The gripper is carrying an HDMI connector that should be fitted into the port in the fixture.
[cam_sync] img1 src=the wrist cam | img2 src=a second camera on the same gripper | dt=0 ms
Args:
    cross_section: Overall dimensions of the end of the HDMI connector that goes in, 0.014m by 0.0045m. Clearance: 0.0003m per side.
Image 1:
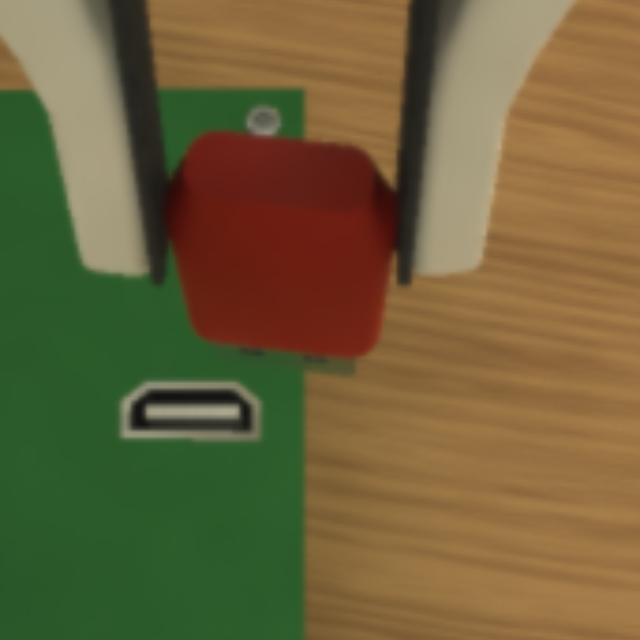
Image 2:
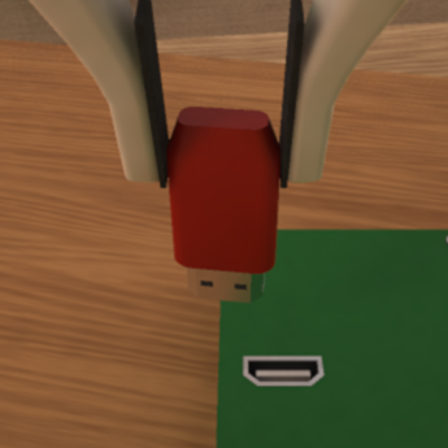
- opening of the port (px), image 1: (191, 410)
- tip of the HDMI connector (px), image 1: (287, 348)
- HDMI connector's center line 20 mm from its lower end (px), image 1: (283, 270)
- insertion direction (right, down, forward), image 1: [0.00, 0.44, 0.90]
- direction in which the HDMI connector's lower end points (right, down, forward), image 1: [0.00, 0.46, 0.89]
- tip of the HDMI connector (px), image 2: (225, 291)
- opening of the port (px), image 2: (283, 370)
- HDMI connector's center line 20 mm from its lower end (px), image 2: (224, 210)
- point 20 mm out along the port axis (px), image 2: (287, 304)
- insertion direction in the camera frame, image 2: [0.00, 0.85, 0.53]
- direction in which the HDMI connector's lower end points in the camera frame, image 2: [0.00, 0.83, 0.55]
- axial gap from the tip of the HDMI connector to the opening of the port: 23.4 mm
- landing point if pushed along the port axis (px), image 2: (226, 371)
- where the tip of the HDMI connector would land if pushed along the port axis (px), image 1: (290, 409)

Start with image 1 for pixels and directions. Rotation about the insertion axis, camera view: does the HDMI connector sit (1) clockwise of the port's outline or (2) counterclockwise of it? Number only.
1

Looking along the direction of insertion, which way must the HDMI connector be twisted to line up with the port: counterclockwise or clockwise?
counterclockwise

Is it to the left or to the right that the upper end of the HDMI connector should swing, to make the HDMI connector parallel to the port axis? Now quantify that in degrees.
0°

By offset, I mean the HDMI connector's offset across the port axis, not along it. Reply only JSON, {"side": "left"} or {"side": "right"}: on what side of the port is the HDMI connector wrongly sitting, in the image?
{"side": "right"}

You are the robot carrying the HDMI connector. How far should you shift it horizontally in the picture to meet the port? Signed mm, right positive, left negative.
-11.6 mm

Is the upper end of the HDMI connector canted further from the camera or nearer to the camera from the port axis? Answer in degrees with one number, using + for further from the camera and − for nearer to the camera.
1
